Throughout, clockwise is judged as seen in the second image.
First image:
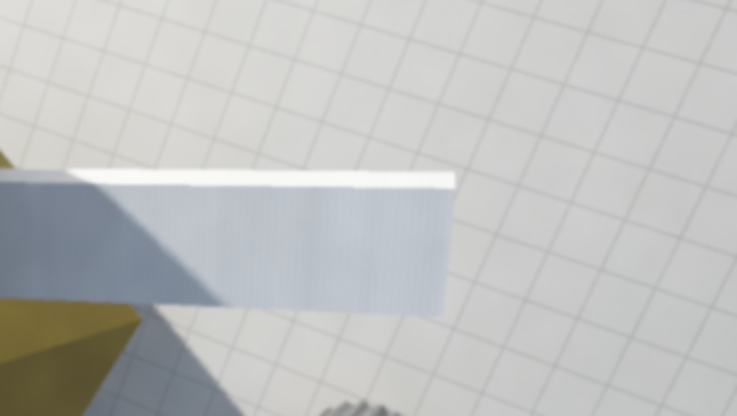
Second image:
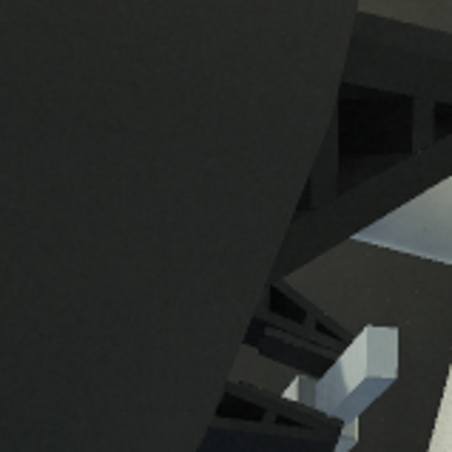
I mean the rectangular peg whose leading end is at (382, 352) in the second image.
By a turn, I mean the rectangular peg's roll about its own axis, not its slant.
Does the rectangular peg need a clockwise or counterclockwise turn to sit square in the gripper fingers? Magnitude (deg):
Clockwise, 20°
